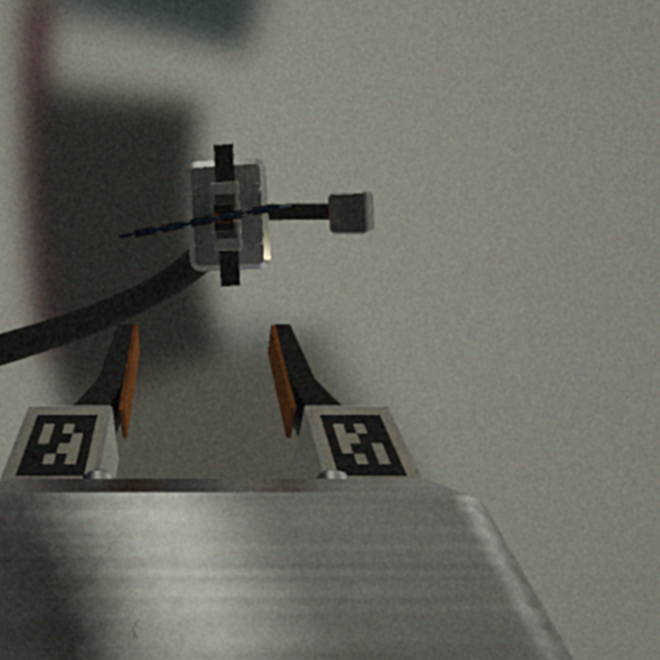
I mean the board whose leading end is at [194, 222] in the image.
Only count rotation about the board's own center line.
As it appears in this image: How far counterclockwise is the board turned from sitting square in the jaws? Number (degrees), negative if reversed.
8

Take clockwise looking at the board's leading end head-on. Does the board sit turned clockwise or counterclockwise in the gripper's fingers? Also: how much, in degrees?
8° counterclockwise

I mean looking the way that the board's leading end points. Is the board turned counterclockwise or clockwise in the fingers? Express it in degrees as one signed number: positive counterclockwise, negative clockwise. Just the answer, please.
-8

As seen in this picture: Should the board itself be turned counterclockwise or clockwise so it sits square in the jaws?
clockwise
